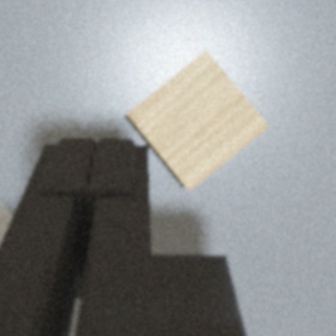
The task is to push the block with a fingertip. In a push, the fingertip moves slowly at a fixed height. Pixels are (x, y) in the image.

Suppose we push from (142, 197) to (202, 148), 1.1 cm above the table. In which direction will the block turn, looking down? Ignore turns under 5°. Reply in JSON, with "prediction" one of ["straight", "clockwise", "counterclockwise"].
{"prediction": "counterclockwise"}
